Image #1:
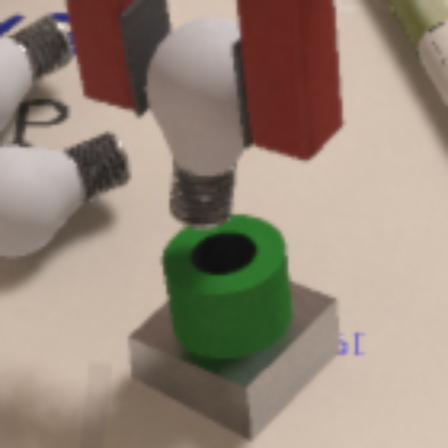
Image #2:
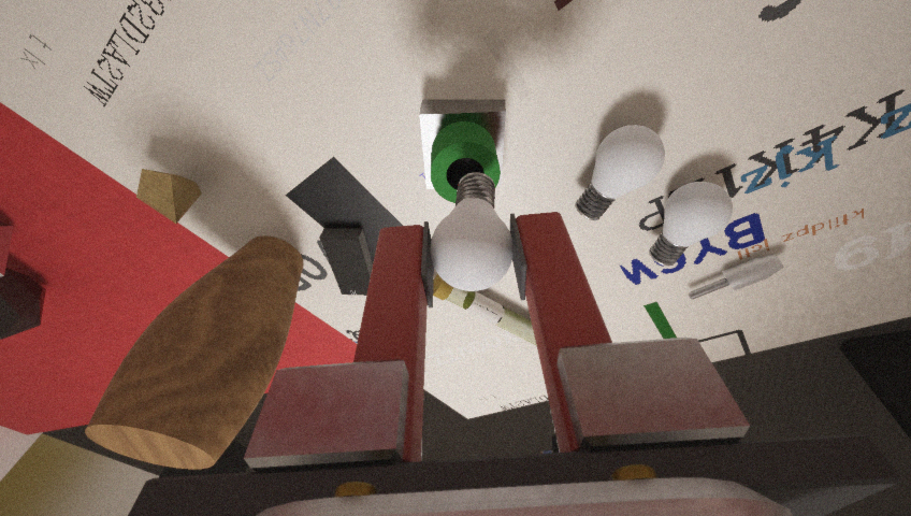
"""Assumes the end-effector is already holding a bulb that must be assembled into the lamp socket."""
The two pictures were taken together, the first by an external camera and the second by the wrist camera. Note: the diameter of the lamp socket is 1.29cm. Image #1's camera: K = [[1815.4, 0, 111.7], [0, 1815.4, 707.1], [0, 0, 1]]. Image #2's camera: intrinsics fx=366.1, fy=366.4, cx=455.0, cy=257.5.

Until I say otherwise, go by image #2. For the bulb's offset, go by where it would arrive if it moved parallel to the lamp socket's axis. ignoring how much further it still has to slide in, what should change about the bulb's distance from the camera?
make it farther

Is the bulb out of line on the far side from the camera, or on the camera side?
On the camera side, 1.1 mm.

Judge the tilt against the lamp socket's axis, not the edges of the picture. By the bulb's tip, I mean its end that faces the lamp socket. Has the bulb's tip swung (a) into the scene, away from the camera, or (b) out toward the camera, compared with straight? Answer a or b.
b

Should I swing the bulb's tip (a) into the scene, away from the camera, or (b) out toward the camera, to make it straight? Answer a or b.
a
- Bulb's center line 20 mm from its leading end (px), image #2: (472, 233)
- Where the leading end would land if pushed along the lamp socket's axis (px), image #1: (206, 252)
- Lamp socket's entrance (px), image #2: (465, 175)

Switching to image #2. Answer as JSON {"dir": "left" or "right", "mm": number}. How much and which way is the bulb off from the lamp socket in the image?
{"dir": "right", "mm": 3.2}

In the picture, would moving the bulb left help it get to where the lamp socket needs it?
Yes
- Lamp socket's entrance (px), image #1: (223, 253)
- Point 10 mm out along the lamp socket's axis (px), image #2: (466, 191)
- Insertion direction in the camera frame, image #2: [-0.03, -0.68, 0.73]
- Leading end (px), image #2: (476, 186)
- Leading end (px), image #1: (200, 212)

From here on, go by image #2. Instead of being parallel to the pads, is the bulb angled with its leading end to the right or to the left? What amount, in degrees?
Right, 7°
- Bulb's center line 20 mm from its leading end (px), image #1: (208, 115)
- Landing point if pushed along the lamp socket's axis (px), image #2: (474, 171)

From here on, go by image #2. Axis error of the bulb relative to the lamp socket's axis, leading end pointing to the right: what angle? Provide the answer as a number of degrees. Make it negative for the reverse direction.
7

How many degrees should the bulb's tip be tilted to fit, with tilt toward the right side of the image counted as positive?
-7°

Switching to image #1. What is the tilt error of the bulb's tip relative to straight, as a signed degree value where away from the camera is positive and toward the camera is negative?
-2°

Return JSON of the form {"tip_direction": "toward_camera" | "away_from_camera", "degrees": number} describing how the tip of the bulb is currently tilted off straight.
{"tip_direction": "toward_camera", "degrees": 2}
